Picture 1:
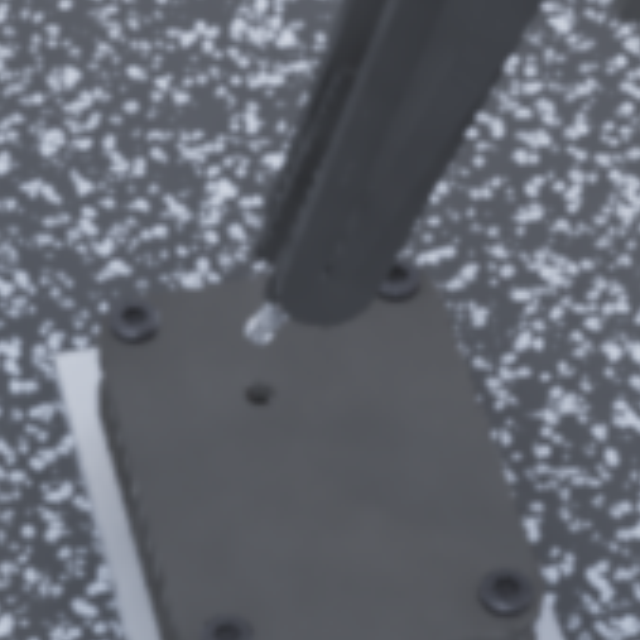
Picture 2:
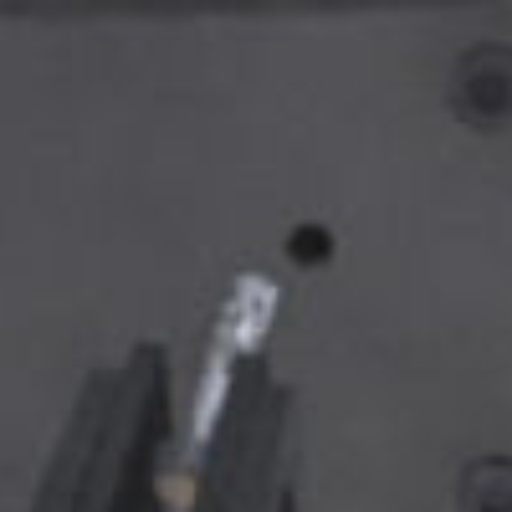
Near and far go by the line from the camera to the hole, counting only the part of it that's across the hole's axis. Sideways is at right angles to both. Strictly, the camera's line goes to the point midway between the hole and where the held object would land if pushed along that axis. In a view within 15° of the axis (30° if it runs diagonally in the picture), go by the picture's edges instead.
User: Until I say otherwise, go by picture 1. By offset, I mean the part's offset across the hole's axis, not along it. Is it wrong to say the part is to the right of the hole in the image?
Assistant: Yes
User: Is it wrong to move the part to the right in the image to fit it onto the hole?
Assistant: No
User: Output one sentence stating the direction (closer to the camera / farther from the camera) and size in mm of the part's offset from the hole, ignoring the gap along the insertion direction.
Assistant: The part is 2.0 mm closer to the camera.
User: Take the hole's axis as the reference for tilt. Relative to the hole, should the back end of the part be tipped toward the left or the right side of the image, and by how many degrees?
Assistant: Toward the left side, 30 degrees
